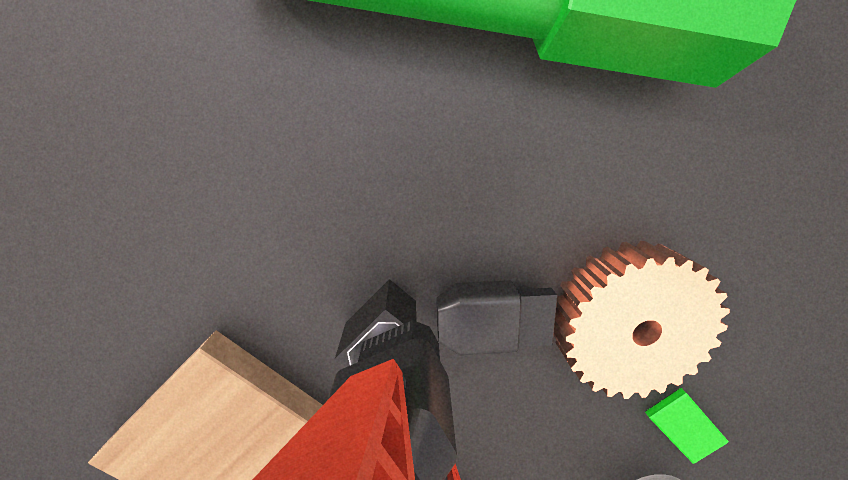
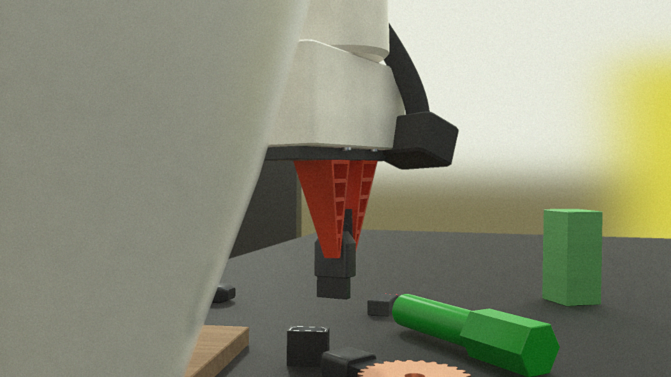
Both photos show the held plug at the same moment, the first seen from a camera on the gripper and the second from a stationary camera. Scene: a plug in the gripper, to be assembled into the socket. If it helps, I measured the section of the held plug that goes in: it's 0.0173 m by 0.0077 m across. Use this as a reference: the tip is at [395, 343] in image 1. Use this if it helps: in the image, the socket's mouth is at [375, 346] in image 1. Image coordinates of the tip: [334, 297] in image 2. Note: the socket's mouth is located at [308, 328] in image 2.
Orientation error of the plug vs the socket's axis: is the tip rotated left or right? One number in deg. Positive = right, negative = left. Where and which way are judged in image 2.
0
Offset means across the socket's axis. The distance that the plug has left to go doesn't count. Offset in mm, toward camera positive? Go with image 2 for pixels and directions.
-2 mm
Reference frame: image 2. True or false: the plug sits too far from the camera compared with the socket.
True
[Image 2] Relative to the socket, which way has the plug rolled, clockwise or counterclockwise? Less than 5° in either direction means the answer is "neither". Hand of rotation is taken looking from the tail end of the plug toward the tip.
Clockwise
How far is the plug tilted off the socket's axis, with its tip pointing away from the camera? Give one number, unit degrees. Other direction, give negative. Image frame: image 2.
-2
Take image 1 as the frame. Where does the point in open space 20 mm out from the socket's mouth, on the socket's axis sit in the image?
[367, 402]
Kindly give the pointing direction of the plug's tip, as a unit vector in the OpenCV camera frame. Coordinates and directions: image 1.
[-0.03, -0.32, 0.95]
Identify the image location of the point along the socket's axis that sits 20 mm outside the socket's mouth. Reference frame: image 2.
[308, 290]
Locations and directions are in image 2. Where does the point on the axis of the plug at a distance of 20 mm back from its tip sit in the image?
[335, 259]
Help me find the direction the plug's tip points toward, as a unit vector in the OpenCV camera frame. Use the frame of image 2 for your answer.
[-0.01, 1.00, 0.00]
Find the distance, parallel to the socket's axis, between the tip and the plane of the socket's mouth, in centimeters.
1.6 cm
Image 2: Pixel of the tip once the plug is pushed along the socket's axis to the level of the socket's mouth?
[334, 327]
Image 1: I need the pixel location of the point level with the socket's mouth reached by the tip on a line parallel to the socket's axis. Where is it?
[398, 306]
